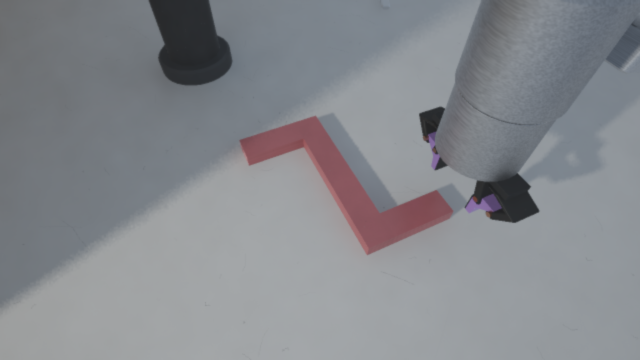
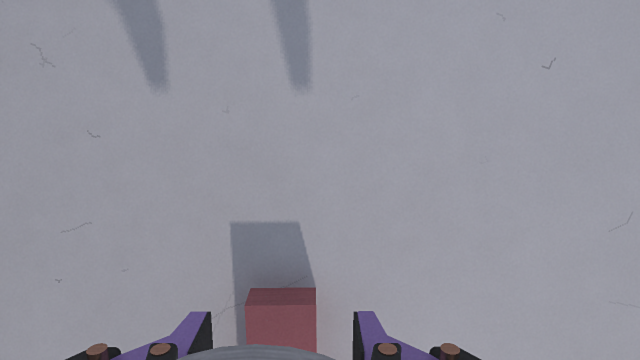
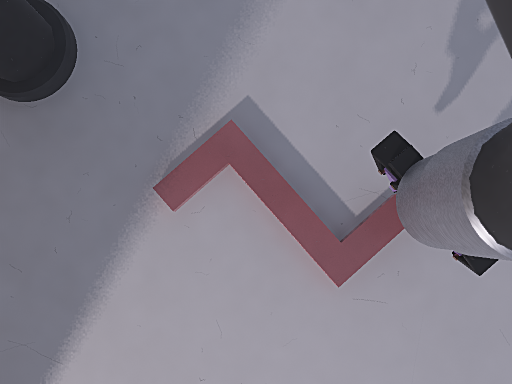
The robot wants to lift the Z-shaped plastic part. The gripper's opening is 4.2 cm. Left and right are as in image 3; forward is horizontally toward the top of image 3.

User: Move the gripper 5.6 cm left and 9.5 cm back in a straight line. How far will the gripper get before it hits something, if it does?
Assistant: All the way
